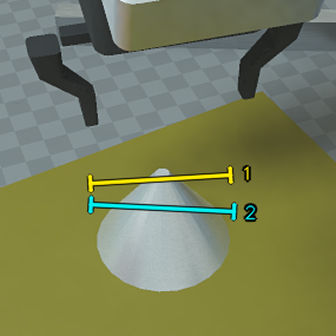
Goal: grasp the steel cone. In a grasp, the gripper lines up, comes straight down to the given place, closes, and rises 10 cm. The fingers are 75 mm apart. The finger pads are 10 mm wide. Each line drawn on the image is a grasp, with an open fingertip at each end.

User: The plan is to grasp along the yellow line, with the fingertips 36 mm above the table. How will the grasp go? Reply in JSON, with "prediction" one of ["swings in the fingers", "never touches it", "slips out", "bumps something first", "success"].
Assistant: {"prediction": "slips out"}
